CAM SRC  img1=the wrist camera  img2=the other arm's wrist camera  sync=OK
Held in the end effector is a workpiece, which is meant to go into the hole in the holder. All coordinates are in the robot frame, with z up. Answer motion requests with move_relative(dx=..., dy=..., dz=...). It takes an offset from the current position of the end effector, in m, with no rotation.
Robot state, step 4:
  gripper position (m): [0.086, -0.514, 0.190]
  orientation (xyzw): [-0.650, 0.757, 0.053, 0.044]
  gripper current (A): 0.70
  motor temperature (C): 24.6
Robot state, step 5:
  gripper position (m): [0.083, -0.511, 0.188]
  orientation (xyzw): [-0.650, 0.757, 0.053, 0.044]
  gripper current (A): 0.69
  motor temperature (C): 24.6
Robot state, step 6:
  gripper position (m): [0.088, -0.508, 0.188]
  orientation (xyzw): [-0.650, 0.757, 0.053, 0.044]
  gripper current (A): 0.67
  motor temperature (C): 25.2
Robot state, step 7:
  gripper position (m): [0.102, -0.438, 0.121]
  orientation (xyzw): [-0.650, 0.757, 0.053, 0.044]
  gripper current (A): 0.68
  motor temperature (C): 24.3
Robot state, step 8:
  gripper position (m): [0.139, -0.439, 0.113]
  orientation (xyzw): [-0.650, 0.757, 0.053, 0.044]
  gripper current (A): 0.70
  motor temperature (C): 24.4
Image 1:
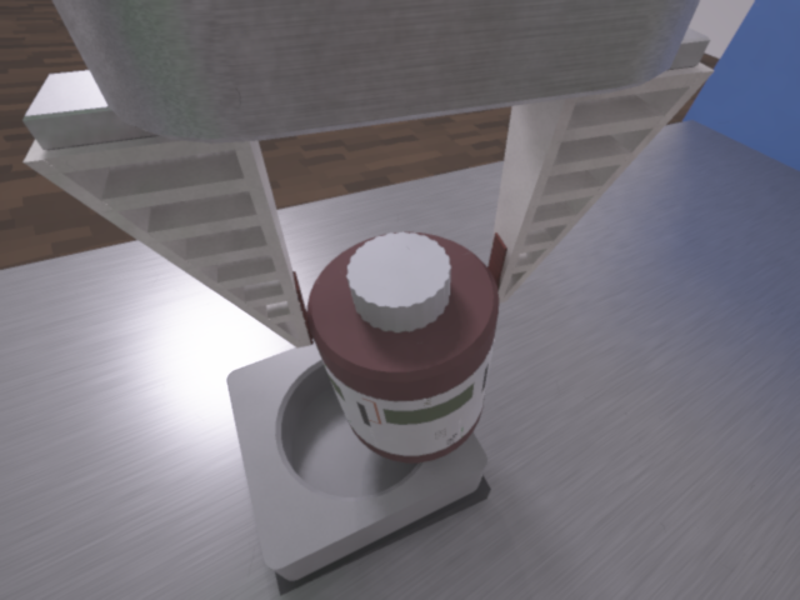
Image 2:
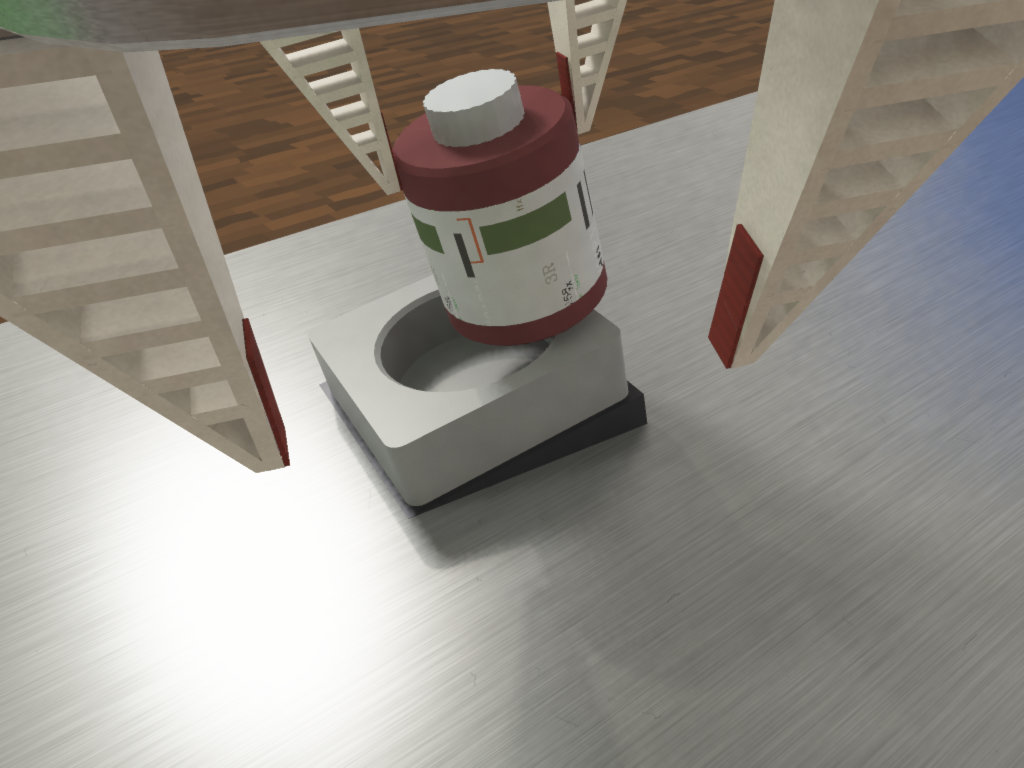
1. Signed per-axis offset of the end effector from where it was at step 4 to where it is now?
[0.053, 0.075, -0.077]
